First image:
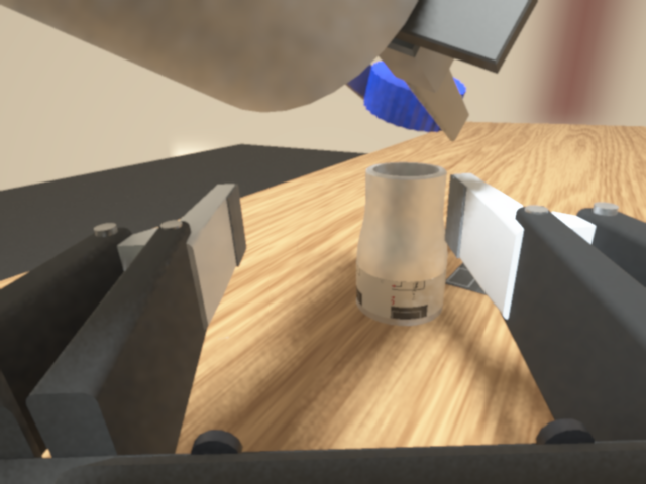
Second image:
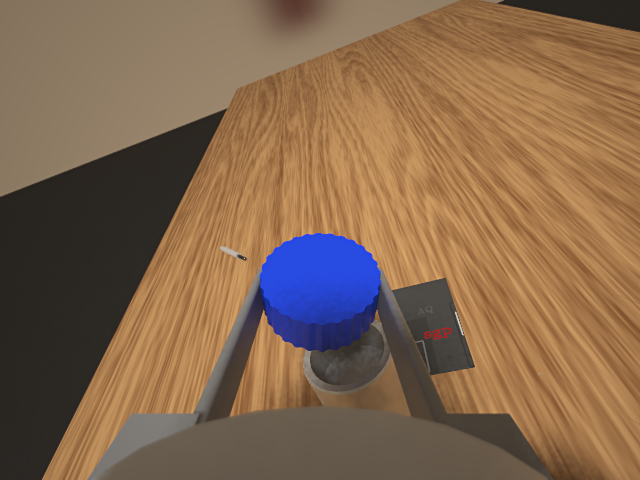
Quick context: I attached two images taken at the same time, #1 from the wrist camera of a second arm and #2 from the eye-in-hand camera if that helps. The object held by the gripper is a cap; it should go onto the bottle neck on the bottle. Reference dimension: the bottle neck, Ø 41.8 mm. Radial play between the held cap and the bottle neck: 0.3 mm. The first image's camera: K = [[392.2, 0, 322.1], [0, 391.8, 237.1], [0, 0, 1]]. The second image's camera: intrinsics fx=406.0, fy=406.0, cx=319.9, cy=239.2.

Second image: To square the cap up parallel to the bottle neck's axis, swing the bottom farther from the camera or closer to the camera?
Closer

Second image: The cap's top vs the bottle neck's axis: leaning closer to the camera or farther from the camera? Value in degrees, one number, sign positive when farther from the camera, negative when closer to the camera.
-14.7

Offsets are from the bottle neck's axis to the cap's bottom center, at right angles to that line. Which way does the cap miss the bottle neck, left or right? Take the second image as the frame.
left

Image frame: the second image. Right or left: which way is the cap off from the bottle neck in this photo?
It's off to the left.

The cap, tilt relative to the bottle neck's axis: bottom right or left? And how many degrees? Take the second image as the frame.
15.8° left

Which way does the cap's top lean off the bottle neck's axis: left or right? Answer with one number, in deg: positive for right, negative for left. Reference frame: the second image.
15.8

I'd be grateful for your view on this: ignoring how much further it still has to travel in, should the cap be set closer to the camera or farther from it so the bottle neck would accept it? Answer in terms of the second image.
closer

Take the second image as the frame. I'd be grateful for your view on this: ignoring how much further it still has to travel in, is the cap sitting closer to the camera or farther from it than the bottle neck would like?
farther

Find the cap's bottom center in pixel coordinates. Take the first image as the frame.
(407, 111)

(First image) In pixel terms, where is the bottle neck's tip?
(405, 169)

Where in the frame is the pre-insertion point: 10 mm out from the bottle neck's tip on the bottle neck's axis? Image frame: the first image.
(406, 149)

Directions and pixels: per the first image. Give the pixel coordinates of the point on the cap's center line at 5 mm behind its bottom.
(410, 101)

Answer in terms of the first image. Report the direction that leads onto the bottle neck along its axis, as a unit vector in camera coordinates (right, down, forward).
[0.03, 0.93, 0.37]

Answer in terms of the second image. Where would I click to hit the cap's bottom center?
(320, 301)

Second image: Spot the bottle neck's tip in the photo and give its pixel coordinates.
(346, 350)

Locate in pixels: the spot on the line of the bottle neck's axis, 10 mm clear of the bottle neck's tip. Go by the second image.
(339, 336)

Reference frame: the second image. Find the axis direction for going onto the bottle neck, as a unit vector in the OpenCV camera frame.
[0.34, 0.77, 0.54]

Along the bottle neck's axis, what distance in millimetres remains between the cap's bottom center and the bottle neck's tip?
29 mm

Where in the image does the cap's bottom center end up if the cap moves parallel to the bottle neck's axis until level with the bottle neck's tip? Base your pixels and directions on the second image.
(341, 345)

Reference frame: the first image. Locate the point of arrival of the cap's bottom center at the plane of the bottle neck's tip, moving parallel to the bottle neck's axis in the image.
(405, 167)
